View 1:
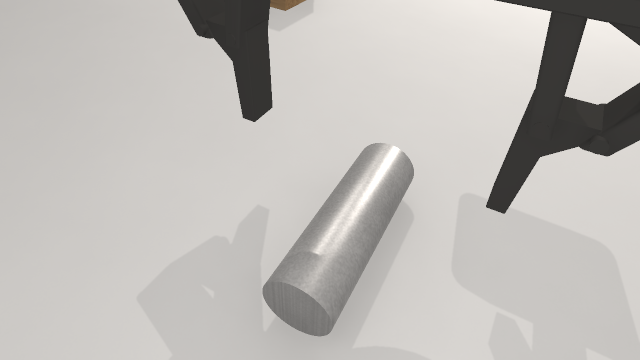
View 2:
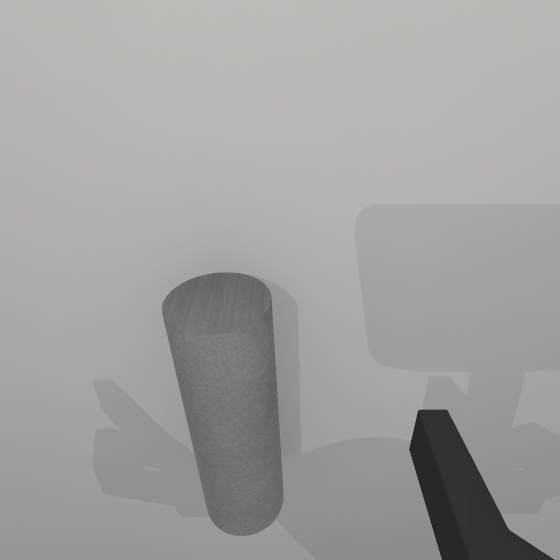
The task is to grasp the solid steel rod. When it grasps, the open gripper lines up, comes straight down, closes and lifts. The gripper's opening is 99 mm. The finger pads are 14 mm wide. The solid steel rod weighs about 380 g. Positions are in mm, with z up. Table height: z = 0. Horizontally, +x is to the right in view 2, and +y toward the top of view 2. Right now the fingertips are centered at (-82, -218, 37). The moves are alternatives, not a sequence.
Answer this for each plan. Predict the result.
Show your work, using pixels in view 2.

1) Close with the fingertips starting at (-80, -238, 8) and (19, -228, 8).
Open fingertips: (227, 400) and (554, 374)
Their height above the table: 8 mm
Way in: a finger hits the solid steel rod at (224, 466).
Answer: A finger hits the solid steel rod on the way in.

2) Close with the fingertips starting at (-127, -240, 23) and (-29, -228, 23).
Open fingertips: (57, 444) and (409, 414)
Their height above the table: 23 mm
Way in: clear.
The fingers overlap it by 4 mm from their tips.
They meet a corner or a slope.
That's too steep for friction to hold.
Answer: It slips out of the fingers as they lift.

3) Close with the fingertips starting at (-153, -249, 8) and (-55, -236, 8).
Open fingertips: (3, 422) and (308, 394)
Their height above the table: 8 mm
Way in: clear.
The fingers overlap it by 19 mm from their tips.
Width at the pads: 26 mm
Once gripped, the pads press on it head-on.
Weight: about 380 g
Center of mass: (233, 415), 1 mm horizontally from the middle of where it's gripped
The pads can hold that.
Answer: It's held firmly, and lifts cleanly.
